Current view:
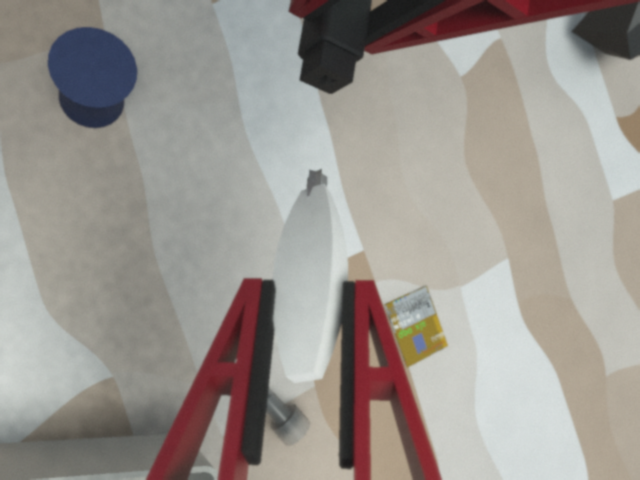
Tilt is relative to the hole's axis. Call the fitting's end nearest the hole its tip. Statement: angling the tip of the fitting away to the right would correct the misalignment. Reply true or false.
true

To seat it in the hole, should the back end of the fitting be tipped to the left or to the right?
left

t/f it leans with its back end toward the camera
true

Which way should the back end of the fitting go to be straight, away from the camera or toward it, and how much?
Away from the camera, 26 degrees.

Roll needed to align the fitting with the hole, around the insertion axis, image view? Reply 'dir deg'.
ccw 28

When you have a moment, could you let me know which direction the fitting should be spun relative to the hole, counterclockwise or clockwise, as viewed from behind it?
Counterclockwise

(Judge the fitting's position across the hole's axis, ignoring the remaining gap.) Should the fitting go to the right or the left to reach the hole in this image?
The left

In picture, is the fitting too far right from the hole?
Yes

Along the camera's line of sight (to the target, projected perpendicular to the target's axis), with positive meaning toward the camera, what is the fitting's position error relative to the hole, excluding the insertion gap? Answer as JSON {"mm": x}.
{"mm": -1.6}

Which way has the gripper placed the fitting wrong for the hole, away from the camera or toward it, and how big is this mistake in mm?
Away from the camera, 1.6 mm.

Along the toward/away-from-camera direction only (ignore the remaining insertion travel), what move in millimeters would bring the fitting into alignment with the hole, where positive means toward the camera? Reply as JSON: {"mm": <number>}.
{"mm": 1.6}
